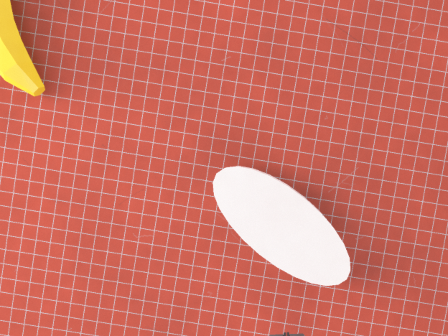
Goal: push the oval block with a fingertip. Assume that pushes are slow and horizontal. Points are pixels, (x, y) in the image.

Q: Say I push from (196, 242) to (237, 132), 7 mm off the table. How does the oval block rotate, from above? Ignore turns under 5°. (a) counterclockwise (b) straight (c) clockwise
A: c
